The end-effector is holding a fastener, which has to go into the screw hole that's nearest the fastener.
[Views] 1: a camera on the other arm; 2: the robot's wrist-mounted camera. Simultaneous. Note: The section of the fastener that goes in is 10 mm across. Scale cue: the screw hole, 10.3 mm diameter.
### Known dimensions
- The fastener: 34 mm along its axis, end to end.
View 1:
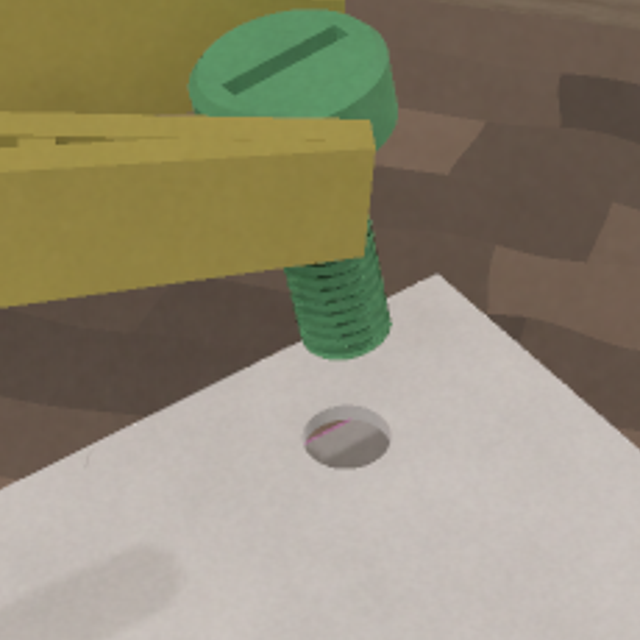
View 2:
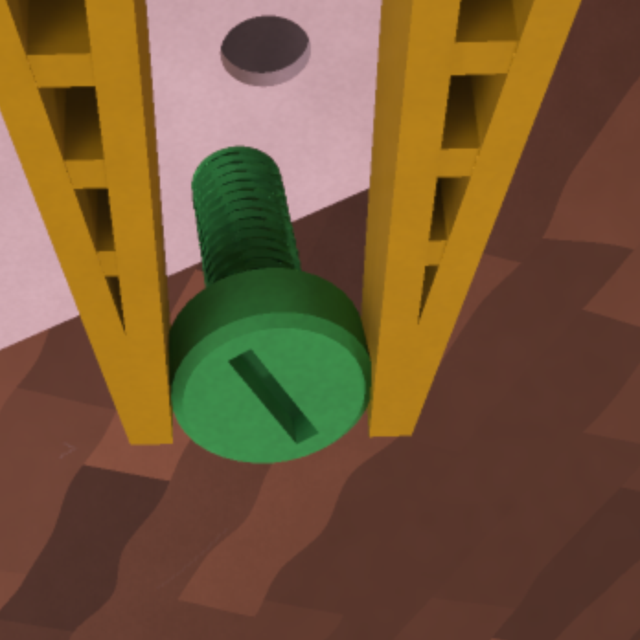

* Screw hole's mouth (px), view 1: (346, 436)
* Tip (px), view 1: (346, 331)
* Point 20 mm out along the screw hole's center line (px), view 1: (342, 307)
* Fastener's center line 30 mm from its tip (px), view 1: (293, 94)
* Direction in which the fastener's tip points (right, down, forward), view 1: [0.16, 0.69, 0.70]
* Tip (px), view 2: (236, 182)
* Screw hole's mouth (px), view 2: (265, 51)
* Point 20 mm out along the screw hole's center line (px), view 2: (279, 175)
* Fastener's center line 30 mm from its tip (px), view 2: (269, 370)
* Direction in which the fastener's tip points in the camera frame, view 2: [-0.12, -0.69, 0.71]
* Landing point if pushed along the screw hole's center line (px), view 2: (225, 53)
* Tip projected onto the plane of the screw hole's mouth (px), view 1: (350, 465)
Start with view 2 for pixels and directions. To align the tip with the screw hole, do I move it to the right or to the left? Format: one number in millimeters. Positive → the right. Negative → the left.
5
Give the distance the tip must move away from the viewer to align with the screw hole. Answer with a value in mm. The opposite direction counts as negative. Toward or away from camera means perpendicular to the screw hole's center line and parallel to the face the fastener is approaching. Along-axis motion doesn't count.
0
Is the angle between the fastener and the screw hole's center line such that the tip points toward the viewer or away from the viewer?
Away
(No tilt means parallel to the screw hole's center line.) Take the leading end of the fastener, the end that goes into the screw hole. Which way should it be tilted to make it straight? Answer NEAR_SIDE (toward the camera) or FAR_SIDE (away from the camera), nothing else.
NEAR_SIDE
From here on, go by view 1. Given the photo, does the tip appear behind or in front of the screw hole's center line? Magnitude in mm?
In front, 5 mm
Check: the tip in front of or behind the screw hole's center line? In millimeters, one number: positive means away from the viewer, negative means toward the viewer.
-5
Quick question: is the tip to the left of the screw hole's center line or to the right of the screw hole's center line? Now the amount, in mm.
0 mm
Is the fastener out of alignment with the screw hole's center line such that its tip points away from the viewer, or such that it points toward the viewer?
Toward
